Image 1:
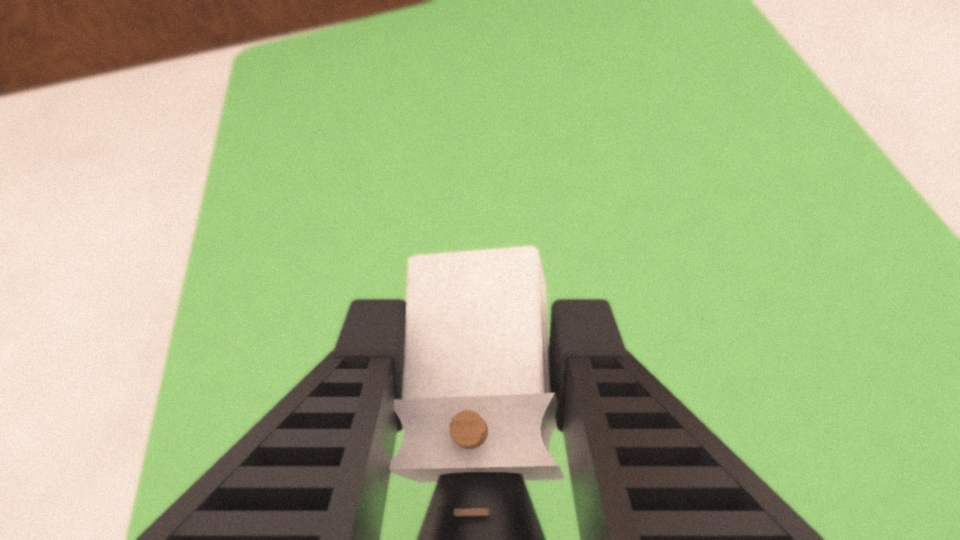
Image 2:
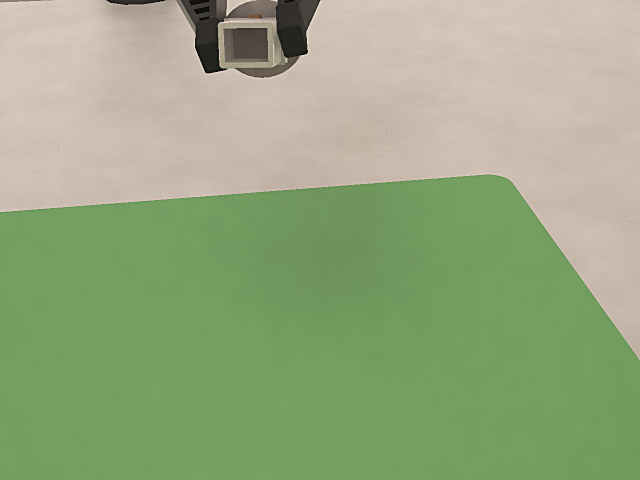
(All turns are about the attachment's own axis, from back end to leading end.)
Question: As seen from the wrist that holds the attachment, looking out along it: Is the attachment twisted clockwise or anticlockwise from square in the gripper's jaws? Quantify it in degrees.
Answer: 10° anticlockwise
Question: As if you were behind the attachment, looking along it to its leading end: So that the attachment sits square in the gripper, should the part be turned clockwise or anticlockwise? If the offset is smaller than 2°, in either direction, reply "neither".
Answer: Clockwise
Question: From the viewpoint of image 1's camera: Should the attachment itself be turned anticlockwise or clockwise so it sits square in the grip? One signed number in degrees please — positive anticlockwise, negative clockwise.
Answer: -10
